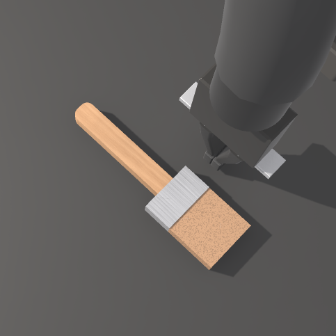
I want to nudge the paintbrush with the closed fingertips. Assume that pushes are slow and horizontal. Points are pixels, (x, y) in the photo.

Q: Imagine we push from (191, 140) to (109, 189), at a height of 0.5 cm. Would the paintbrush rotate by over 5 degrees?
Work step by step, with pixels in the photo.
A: In the photo, it goes mostly left.
The center of mass is at (167, 190).
The push's line passes above the center of mass.
Pushing left, above the center of mass, turns it counterclockwise.
Answer: Yes.
